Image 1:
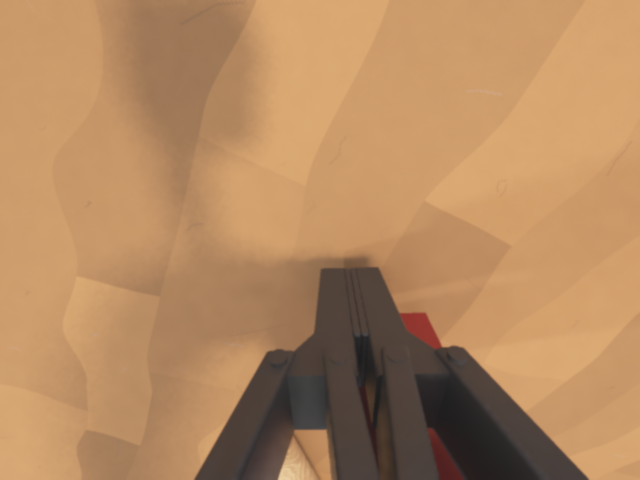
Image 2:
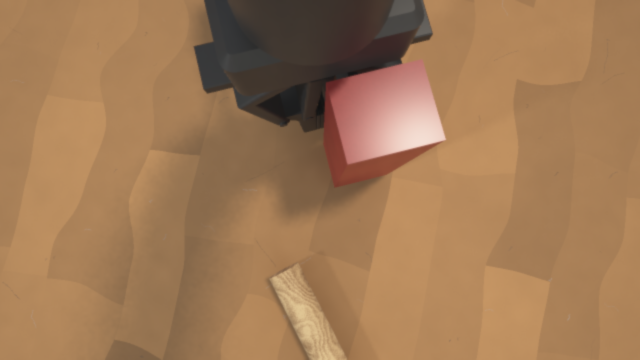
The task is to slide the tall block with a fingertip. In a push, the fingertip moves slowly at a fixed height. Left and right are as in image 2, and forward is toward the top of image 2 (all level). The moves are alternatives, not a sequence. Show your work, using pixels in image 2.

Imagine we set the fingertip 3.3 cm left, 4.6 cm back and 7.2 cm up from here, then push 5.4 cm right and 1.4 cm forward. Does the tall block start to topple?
Center of mass: [365, 142]
Path: [246, 164] to [358, 136]
The push is 8.1 cm up, and the edge of the base is 1.9 cm past the center of mass.
Tipping takes table friction over about 0.2, and most tables have more.
Answer: Yes

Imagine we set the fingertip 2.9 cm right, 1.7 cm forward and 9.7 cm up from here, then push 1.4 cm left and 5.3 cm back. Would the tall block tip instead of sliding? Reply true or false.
Center of mass: [365, 142]
Path: [382, 8] to [351, 131]
The push is 10.6 cm up, and the edge of the base is 1.6 cm past the center of mass.
Tipping takes table friction over about 0.2, and most tables have more.
Answer: true
